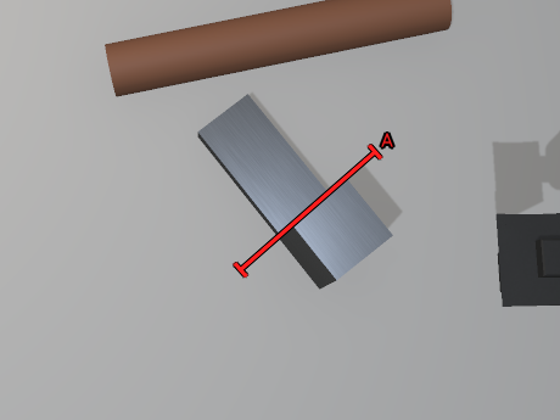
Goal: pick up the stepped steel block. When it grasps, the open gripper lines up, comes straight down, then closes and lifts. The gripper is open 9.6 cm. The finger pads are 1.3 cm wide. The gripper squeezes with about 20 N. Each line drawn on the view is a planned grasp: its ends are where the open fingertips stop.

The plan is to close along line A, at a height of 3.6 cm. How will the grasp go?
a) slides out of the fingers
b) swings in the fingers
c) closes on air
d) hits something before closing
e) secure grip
e
